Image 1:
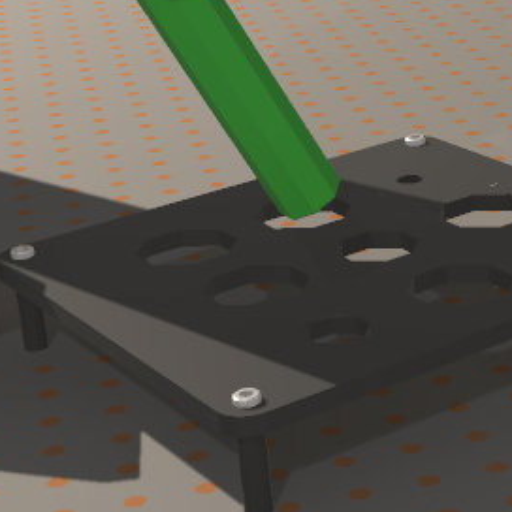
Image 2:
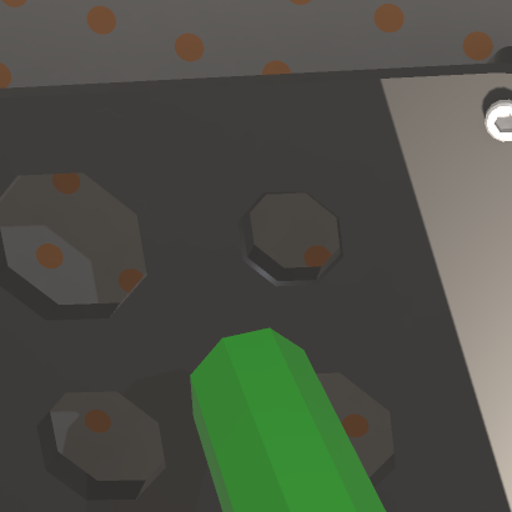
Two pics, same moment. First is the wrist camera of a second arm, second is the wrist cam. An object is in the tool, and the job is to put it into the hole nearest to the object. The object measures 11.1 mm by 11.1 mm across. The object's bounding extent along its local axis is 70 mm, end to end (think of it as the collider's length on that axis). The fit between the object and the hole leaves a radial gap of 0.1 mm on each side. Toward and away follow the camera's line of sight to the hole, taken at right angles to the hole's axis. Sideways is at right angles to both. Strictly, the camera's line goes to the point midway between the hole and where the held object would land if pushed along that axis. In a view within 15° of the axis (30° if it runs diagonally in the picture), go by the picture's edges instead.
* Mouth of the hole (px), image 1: (336, 328)
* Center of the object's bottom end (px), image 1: (311, 198)
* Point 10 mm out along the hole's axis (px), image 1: (331, 276)
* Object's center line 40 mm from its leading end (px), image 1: (192, 18)
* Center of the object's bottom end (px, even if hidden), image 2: (248, 380)
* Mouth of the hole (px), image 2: (290, 239)
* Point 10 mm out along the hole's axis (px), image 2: (270, 280)
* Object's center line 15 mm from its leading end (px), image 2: (286, 473)
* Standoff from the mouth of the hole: 24.0 mm
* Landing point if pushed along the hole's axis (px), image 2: (299, 263)
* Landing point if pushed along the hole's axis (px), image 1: (323, 324)
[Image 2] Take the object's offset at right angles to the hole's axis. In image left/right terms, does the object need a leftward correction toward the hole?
Yes
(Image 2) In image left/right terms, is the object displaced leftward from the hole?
No
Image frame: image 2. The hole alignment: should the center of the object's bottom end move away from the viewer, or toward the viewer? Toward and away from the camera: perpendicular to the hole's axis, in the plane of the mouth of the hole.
Toward
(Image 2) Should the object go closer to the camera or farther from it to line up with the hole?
Closer
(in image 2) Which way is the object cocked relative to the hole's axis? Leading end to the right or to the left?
Left
